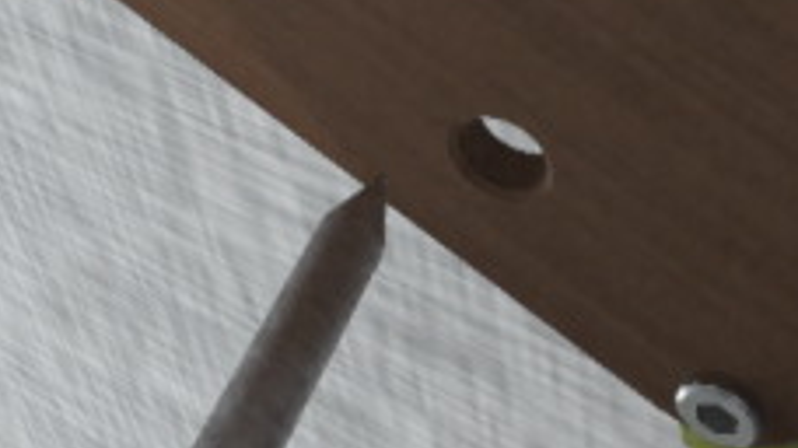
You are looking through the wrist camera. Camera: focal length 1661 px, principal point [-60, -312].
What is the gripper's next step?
Tilt the held probe's back end 8 deg further from the camera, pivoting on its leading end. Move the held probe 6.2 mm to the right and 1.3 mm nearer to the camera. Then guide it straight in.
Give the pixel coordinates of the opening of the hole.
[499, 159]
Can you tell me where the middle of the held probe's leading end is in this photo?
[383, 179]
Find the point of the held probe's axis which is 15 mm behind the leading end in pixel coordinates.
[311, 311]
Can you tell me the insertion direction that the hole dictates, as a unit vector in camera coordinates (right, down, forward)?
[0.58, -0.45, 0.68]
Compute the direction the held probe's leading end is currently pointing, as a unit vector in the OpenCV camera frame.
[0.52, -0.36, 0.77]
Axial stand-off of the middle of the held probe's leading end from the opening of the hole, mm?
6.5 mm
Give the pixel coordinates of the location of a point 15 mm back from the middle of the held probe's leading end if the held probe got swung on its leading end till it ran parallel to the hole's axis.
[295, 324]
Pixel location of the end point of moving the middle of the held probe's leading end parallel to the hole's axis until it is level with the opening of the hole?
[416, 123]
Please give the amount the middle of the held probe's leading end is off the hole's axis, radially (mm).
6.4
